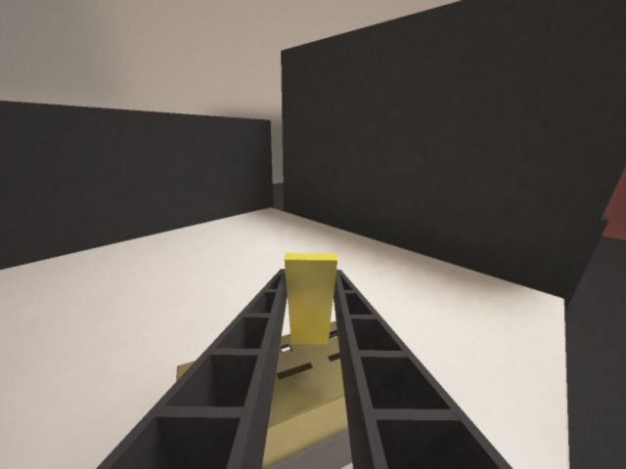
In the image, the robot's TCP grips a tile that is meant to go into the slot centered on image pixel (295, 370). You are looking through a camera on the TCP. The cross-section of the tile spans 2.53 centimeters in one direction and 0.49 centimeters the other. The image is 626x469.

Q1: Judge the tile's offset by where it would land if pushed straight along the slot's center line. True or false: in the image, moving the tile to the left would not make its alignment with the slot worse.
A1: True
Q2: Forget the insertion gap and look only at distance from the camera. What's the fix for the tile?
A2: Move it toward the camera.
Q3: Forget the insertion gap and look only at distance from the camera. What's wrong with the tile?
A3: Too far from the camera.
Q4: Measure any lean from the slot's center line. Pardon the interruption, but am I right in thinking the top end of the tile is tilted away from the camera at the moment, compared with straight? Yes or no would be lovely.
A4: No
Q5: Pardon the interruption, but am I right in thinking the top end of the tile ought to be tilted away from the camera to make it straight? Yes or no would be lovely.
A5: Yes
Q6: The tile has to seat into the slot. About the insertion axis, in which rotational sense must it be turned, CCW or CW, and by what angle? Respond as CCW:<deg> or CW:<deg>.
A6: CCW:23
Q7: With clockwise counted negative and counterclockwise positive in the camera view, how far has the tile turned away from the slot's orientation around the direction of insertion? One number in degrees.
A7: -23°
